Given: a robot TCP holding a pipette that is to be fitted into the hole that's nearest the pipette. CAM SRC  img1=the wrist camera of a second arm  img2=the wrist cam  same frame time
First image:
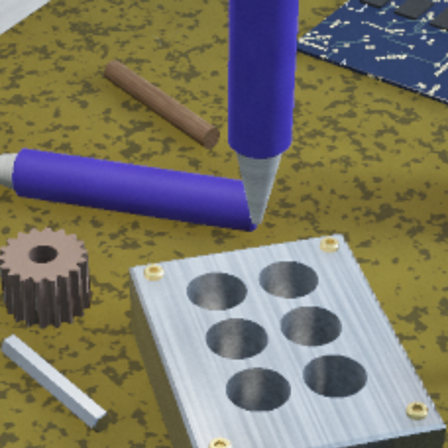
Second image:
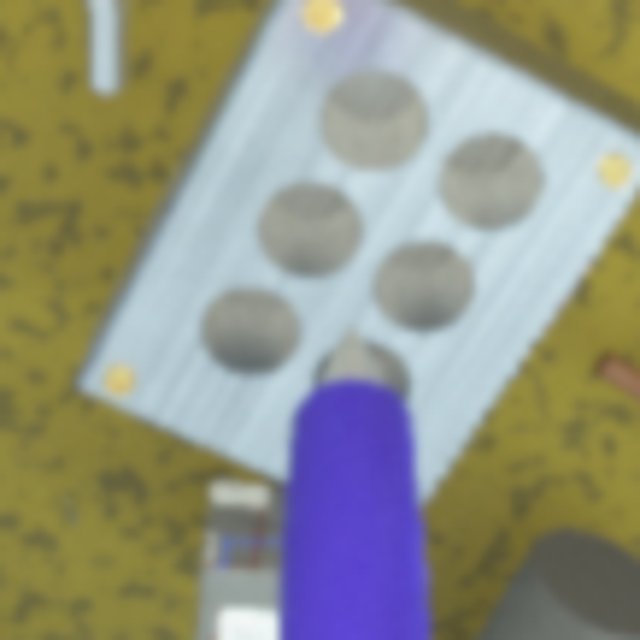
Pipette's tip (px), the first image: (256,221)
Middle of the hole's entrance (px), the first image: (236,338)
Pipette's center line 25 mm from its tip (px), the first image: (259,124)
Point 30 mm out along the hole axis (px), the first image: (238,236)
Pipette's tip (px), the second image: (352,335)
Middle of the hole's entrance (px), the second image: (310,230)
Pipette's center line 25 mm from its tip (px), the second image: (352,449)
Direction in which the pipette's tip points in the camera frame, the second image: [0.00, -0.45, 0.89]
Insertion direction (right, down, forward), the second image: [0.00, -0.45, 0.89]
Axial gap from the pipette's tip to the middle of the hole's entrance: 31.0 mm
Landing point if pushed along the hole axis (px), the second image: (352,228)
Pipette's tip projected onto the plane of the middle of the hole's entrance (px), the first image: (253,326)
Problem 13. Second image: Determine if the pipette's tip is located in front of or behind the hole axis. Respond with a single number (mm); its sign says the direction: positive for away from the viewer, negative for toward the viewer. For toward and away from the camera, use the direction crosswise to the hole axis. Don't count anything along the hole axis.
-0.6
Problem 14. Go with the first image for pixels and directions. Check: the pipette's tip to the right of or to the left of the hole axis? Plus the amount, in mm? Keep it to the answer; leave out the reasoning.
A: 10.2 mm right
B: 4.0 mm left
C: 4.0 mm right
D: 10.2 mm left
C
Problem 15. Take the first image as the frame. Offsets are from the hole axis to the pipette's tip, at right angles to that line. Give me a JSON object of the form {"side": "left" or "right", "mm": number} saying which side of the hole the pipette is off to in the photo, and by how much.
{"side": "right", "mm": 4.0}
